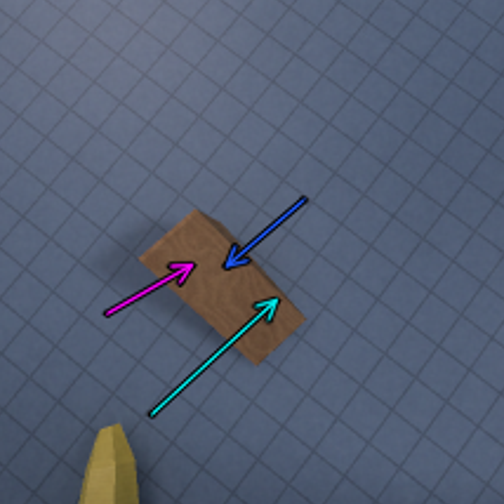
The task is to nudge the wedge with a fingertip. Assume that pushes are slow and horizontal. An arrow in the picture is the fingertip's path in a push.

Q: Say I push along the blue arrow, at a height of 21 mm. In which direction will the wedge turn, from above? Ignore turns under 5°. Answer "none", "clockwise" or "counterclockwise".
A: none
